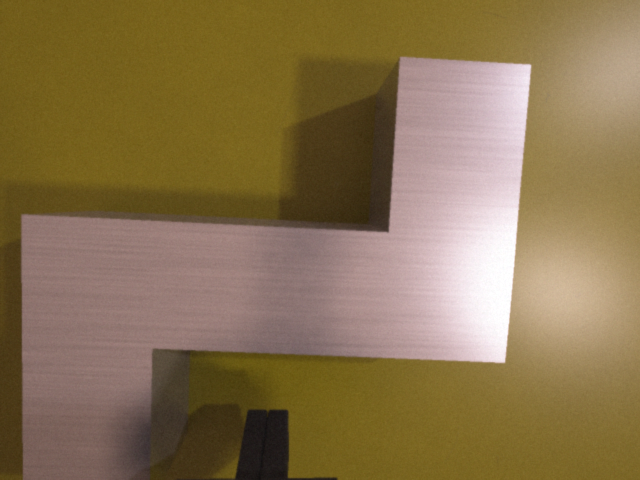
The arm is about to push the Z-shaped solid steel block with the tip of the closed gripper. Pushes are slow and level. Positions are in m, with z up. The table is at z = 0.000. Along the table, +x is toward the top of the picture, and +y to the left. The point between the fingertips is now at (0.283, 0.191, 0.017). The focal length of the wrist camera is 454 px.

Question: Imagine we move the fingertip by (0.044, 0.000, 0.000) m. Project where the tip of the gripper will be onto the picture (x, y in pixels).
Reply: (268, 267)

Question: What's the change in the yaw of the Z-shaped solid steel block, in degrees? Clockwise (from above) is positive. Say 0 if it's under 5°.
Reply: 0

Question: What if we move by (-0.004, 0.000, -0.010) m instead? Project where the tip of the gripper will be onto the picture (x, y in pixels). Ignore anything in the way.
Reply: (271, 429)
